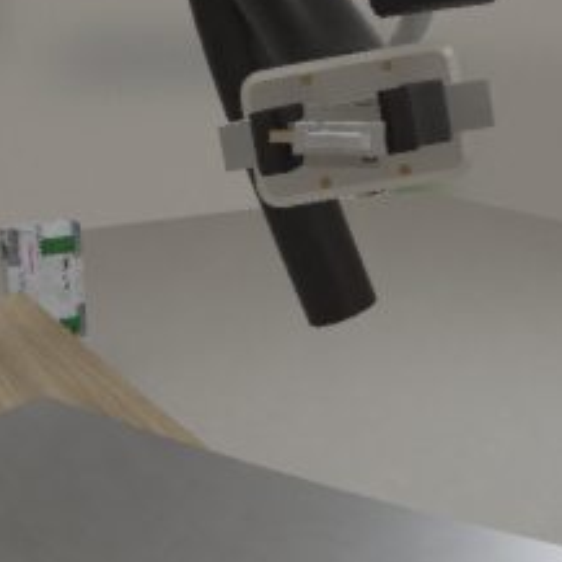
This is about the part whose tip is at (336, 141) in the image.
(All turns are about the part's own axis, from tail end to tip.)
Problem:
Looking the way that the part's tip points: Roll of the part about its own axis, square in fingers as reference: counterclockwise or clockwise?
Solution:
Counterclockwise

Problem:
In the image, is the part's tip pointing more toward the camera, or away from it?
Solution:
Toward

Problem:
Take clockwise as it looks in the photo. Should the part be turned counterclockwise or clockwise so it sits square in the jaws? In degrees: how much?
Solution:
11° counterclockwise
